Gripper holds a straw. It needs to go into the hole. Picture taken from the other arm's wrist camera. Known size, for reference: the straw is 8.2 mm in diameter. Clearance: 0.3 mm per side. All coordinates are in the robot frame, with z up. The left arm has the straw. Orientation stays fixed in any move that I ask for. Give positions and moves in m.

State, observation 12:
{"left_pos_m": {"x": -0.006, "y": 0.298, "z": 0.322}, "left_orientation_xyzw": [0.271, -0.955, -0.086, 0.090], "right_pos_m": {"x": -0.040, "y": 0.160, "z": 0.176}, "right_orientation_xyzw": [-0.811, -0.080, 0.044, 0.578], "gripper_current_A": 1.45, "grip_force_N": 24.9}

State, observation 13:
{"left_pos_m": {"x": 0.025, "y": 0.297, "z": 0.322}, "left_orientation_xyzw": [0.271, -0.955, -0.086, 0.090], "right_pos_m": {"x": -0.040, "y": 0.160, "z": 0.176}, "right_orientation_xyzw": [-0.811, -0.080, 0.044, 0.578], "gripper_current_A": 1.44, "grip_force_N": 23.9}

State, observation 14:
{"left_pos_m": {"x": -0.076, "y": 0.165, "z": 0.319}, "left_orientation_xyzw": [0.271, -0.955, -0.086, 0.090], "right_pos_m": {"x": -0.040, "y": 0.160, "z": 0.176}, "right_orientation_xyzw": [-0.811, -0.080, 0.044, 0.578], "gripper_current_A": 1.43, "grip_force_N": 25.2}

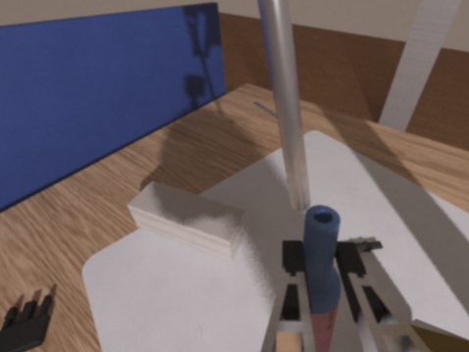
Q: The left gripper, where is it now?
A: {"x": -0.076, "y": 0.165, "z": 0.319}
